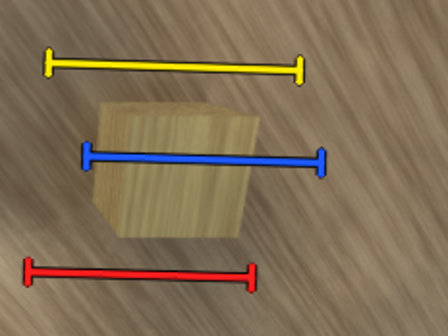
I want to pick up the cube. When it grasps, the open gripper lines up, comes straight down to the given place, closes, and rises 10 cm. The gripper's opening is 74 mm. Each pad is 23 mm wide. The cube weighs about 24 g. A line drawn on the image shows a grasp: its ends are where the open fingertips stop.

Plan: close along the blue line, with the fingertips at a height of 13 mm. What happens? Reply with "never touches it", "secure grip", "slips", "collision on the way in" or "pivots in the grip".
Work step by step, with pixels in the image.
Open fingertips: (86, 156) and (321, 162)
Way in: clear.
The fingers overlap it by 21 mm from their tips.
Width at the pads: 33 mm
Once gripped, the pads press on it head-on.
Weight: about 24 g
Center of mass: (164, 165), 1 mm horizontally from the middle of where it's gripped
The pads can hold that.
Answer: secure grip
